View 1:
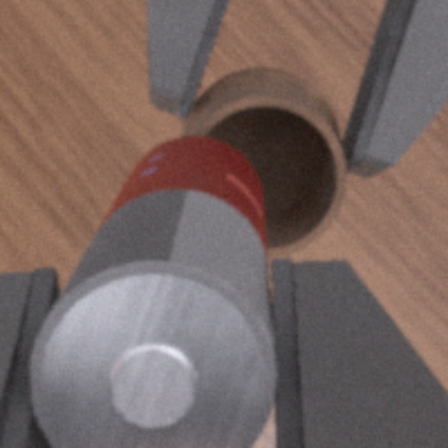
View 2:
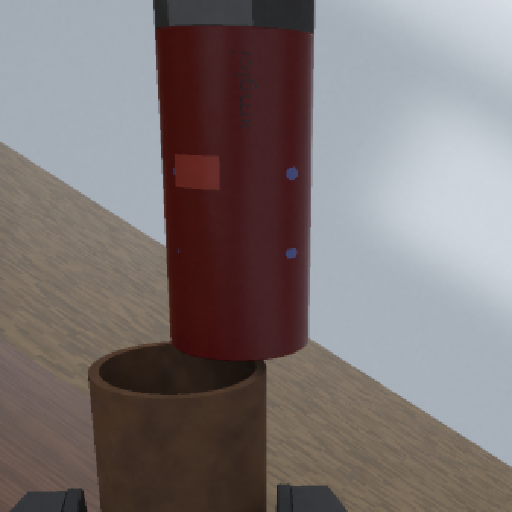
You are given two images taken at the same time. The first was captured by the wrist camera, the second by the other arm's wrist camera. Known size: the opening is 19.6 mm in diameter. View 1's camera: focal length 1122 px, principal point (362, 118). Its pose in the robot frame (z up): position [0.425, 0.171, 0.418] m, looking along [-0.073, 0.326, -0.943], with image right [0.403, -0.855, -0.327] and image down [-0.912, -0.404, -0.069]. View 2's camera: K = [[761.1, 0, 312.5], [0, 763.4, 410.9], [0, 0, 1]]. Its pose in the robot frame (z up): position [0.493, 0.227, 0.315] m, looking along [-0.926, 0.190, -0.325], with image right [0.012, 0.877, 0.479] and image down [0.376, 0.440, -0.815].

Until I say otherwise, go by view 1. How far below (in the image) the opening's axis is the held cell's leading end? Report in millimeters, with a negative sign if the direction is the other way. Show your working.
Tip at (193, 203), opening at (264, 178)
Gap along the axis ≈ 1.4 mm
Pushed straight in, it lands at (194, 201)
Its miss has a component of 22.1 px toward the bottom of the picture
Scale that way ≈ 7.37 px/mm
Offset = 22.1 / 7.37 = 3.0 mm
Final answer: 3.0
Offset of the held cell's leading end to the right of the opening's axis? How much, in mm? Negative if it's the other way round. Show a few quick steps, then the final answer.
Tip at (193, 203), opening at (264, 178)
Gap along the axis ≈ 1.4 mm
Pushed straight in, it lands at (194, 201)
Its miss has a component of 70.4 px to the left
Scale that way ≈ 7.58 px/mm
Offset = 70.4 / 7.58 = 9.3 mm
Final answer: -9.3
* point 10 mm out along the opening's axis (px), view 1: (265, 192)
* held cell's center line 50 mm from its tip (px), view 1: (167, 319)
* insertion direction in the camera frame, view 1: [-0.10, -0.13, 0.99]
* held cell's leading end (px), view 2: (240, 341)
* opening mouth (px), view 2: (178, 366)
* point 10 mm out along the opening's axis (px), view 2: (175, 288)
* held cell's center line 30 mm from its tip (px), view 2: (236, 97)
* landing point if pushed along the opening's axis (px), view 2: (240, 352)
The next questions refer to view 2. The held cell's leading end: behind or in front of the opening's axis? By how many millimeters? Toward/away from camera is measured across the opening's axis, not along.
behind, 5.6 mm
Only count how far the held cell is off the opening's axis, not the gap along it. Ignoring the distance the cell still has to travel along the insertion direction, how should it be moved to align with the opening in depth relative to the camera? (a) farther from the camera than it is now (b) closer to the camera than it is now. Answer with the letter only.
b
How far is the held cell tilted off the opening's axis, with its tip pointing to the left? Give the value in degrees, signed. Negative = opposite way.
0
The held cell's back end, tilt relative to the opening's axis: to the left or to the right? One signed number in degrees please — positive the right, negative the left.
0
